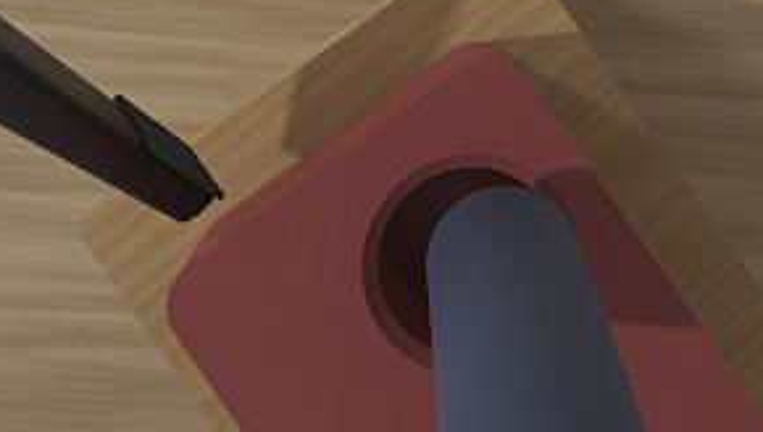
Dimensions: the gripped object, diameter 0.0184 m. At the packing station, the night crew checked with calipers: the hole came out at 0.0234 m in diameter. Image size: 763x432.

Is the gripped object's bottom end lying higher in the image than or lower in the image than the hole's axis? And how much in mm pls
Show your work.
Tip at (503, 261), hole at (471, 264)
Gap along the axis ≈ 8.0 mm
Pushed straight in, it lands at (499, 248)
Its miss has a component of 15.3 px toward the top of the picture
Scale that way ≈ 8.17 px/mm
Offset = 15.3 / 8.17 = 1.9 mm
Answer: 1.9 mm higher
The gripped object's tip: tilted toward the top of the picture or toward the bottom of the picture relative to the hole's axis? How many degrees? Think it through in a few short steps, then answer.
Tip at (503, 261)
30 mm back along its center line: (524, 360)
If it were straight, that would be at (522, 319)
The difference has a component of 41.0 px toward the bottom of the picture
At about 10.06 px/mm, that's 41.0 / 10.06 = 4.1 mm
Its tail end leans asin(4.1 / 30) = 8° that way, so its tip points toward the top of the picture
Answer: 8 degrees up
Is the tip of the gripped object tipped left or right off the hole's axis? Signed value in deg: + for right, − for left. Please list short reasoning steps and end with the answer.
Tip at (503, 261)
30 mm back along its center line: (524, 360)
If it were straight, that would be at (522, 319)
The difference has a component of 2.9 px right
At about 9.8 px/mm, that's 2.9 / 9.8 = 0.3 mm
Its tail end leans asin(0.3 / 30) = 1° that way, so its tip points left
Answer: -1
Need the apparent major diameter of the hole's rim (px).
193
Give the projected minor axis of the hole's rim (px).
184
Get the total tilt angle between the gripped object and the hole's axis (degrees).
8
